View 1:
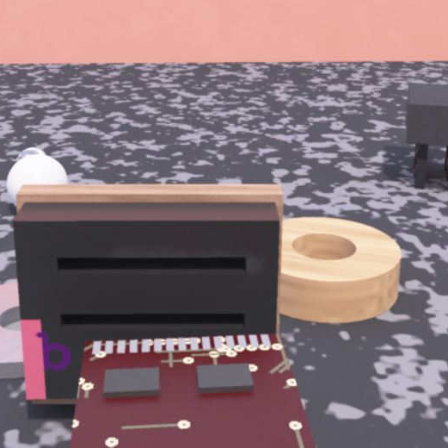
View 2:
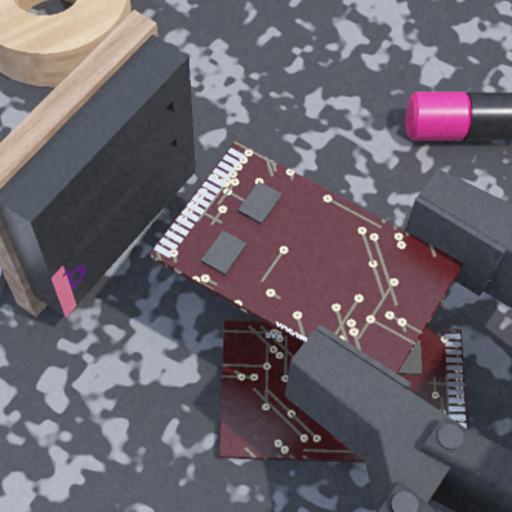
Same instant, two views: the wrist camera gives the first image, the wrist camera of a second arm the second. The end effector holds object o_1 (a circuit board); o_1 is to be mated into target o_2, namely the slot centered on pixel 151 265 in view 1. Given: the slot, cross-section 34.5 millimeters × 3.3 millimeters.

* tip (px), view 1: (183, 341)
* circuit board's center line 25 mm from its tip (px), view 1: (192, 441)
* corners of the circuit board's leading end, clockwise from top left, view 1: (85, 340), (280, 332), (279, 341), (86, 349)
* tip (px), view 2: (193, 197)
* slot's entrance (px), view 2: (121, 162)
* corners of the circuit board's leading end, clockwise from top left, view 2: (234, 140), (234, 144), (149, 257), (148, 253)
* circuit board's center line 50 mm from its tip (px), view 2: (404, 313)
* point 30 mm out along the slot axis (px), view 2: (243, 240)
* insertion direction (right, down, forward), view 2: [-0.82, -0.55, 0.16]
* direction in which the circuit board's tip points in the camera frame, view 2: [-0.86, -0.50, 0.13]
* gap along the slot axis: 12.9 mm
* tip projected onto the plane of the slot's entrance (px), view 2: (143, 165)
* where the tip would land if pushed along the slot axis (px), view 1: (185, 302)
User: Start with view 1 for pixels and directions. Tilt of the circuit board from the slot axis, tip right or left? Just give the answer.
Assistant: left
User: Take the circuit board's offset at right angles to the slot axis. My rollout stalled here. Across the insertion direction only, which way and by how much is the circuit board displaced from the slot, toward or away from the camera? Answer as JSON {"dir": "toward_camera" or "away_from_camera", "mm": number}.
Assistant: {"dir": "away_from_camera", "mm": 7.0}
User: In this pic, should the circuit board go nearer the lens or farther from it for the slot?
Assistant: Nearer
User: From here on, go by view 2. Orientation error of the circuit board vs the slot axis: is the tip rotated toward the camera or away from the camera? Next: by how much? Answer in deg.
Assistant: toward, 2°
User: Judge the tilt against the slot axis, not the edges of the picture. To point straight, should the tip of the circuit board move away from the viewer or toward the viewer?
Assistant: away
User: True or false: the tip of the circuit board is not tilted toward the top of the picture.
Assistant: True
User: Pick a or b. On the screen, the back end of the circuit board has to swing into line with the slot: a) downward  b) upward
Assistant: a
